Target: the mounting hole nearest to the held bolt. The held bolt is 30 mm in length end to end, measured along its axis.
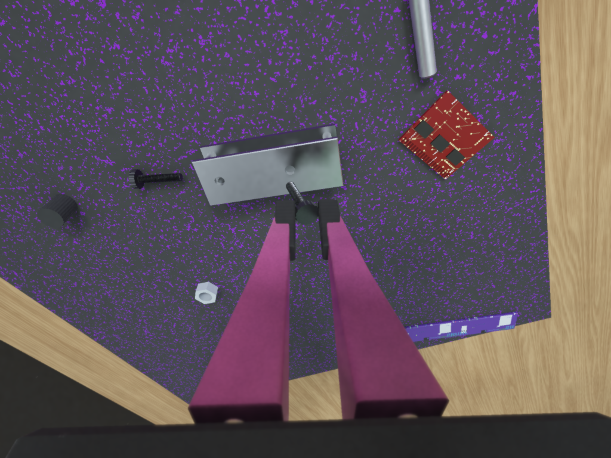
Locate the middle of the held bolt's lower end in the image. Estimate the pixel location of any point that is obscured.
[289, 185]

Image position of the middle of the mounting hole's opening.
[290, 170]

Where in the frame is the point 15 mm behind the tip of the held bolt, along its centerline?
[298, 199]

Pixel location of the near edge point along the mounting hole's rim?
[290, 165]

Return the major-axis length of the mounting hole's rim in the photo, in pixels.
10

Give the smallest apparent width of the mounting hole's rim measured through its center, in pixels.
9

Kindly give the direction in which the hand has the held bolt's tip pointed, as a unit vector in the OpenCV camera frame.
[-0.32, -0.57, 0.76]

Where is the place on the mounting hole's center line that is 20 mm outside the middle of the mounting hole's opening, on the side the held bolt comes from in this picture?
[288, 189]

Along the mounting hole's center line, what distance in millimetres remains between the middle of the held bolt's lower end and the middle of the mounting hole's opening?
8.3 mm

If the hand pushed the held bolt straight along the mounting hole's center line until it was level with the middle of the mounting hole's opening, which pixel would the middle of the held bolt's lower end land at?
[290, 177]

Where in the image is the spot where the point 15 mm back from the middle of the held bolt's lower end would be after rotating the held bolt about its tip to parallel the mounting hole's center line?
[288, 200]

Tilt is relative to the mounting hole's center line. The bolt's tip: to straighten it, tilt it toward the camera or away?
Toward, by 3°.

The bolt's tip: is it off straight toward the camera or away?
Away, by 3°.

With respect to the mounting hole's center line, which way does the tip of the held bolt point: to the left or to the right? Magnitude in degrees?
19° left

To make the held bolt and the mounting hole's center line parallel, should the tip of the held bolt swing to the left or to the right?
Right

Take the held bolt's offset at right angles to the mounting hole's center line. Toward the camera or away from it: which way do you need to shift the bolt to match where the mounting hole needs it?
Toward

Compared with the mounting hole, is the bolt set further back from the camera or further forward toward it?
Further back

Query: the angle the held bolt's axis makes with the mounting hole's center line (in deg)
19
